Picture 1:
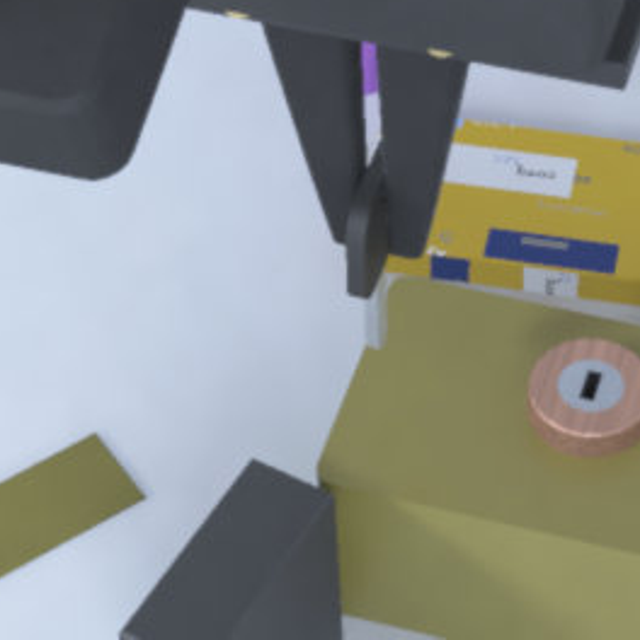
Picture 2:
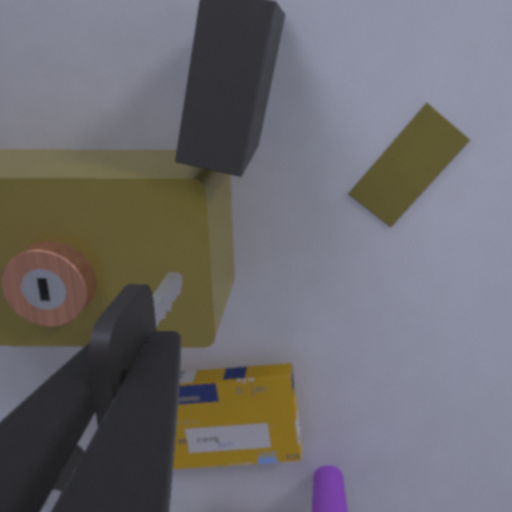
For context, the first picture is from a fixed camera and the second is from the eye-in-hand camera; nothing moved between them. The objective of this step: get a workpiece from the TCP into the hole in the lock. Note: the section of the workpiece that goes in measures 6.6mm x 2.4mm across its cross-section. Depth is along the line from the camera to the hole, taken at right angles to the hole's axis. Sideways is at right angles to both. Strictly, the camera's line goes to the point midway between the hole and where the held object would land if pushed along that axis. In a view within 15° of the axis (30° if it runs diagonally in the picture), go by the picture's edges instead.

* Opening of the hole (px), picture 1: (590, 385)
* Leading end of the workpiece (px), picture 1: (377, 344)
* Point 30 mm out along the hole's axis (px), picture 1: (596, 281)
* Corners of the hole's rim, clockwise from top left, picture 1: (588, 370), (602, 373), (593, 401), (578, 398)
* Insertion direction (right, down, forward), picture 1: [-0.02, 0.72, 0.70]
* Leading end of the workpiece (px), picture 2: (177, 279)
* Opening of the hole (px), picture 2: (43, 289)
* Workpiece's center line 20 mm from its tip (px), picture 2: (153, 317)
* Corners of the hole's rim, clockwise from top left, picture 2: (36, 278), (46, 278), (50, 301), (40, 300)
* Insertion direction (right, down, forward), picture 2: [0.02, -0.31, 0.95]
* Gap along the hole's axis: 7.3 mm
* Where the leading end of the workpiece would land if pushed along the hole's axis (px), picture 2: (184, 267)
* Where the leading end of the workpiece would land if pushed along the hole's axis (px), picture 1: (377, 368)
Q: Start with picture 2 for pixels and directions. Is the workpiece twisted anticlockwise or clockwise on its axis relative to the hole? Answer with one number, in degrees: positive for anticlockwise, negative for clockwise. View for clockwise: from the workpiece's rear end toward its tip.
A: 0
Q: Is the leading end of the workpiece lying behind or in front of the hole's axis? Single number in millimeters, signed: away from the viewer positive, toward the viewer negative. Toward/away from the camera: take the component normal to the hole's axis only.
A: -32.1
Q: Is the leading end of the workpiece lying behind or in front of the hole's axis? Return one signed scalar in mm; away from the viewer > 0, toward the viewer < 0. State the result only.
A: -32.1
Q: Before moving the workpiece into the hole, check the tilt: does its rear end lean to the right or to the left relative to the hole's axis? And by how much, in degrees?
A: Left, 1°
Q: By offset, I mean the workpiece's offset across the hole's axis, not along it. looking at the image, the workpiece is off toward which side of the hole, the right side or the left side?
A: the right side
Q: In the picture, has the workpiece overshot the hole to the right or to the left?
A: It has overshot to the right.
